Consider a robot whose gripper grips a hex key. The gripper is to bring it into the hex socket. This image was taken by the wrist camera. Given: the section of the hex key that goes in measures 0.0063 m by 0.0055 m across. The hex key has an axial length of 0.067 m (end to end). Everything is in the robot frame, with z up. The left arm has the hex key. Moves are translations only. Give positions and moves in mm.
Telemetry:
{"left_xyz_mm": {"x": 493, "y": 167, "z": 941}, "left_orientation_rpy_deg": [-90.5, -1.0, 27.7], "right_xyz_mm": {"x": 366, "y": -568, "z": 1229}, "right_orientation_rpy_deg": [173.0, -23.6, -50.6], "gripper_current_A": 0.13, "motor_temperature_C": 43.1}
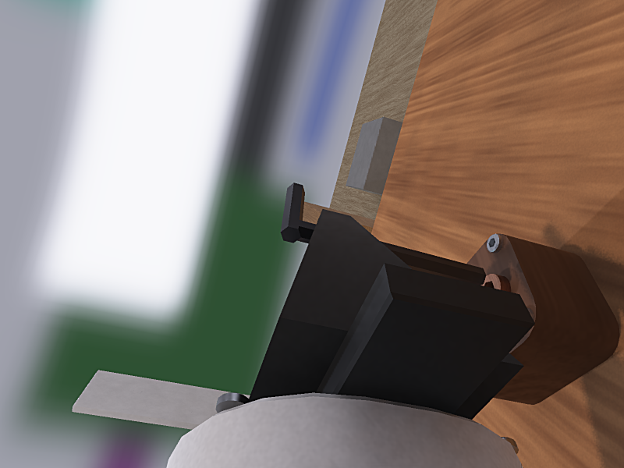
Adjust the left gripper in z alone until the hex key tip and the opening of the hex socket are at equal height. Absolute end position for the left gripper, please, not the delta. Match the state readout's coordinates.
{"x": 493, "y": 167, "z": 936}
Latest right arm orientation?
[173.0, -23.6, -50.6]
